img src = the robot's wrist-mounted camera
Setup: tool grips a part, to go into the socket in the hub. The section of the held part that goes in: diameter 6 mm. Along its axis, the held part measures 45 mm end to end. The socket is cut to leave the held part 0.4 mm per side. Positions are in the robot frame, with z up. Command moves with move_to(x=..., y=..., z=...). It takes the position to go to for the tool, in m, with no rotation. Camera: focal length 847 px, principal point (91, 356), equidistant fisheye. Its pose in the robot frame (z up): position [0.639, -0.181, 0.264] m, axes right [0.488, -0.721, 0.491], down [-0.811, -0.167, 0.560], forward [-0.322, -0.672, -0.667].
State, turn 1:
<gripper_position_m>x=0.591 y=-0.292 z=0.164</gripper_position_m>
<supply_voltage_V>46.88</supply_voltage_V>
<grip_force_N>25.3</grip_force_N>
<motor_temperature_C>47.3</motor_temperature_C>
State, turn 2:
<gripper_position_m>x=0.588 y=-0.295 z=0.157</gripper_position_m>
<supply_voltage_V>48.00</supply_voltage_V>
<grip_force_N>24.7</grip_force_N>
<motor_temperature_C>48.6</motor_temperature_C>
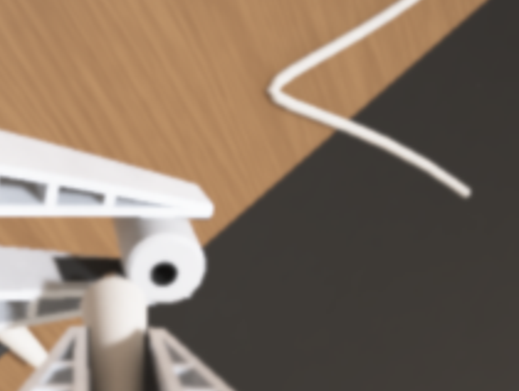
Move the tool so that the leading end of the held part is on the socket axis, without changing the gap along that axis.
move_to(x=0.595, y=-0.304, z=0.162)
